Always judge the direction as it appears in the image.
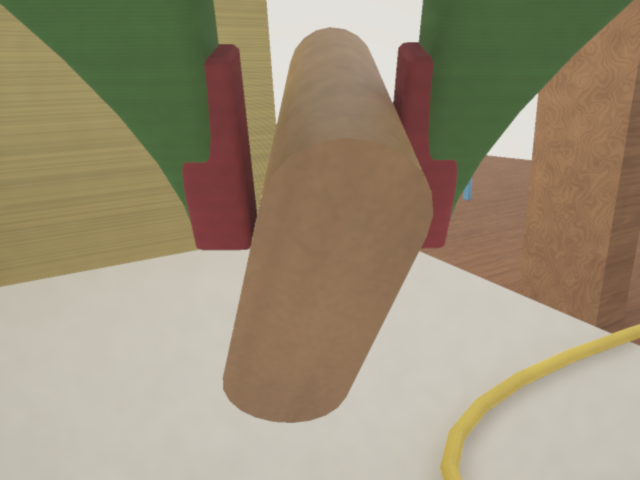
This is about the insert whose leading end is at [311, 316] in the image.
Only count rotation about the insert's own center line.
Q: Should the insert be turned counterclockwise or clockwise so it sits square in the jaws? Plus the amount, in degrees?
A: Counterclockwise, 15°
